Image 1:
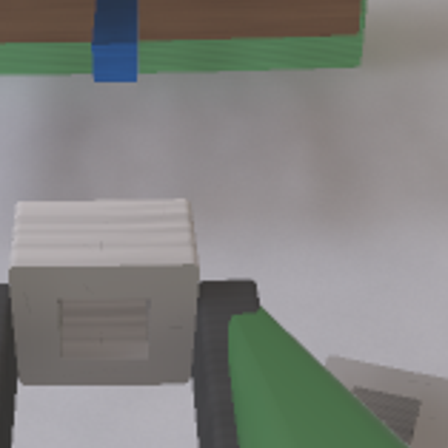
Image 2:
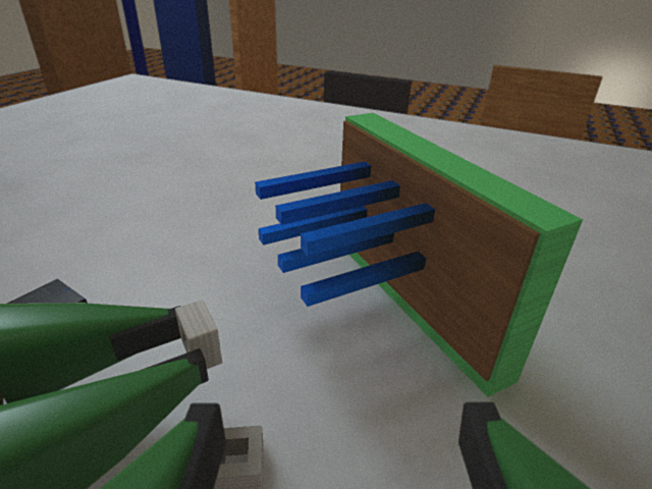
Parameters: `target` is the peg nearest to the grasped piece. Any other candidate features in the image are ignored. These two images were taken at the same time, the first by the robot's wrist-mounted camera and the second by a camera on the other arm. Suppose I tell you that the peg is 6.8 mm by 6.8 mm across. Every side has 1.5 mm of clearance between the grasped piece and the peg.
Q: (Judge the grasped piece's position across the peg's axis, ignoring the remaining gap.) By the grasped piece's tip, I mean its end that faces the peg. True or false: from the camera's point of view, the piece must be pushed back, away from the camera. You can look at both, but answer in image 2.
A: False
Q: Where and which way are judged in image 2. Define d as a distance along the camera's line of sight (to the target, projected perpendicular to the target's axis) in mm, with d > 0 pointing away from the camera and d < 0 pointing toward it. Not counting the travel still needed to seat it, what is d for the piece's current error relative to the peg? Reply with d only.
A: 2.5
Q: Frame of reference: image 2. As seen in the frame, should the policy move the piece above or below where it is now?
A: Above
